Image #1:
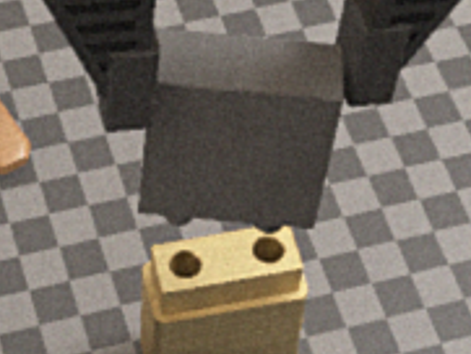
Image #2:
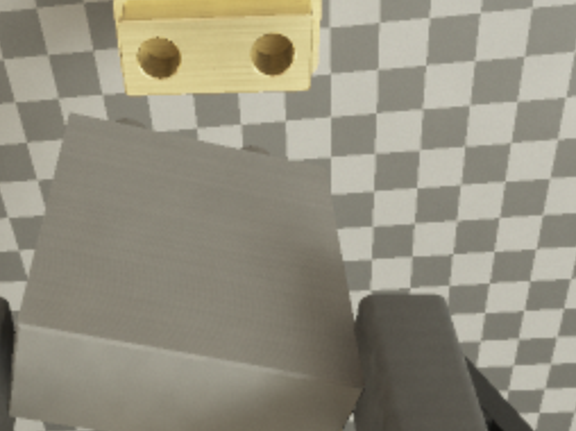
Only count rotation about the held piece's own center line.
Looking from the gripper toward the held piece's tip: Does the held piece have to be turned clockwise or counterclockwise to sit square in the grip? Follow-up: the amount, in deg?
Counterclockwise, 14°
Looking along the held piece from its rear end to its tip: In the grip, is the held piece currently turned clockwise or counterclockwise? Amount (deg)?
Clockwise, 14°
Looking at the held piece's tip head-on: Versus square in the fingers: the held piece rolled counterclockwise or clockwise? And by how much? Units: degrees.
Counterclockwise, 14°
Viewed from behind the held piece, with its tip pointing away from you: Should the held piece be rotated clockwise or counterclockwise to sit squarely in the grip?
Counterclockwise
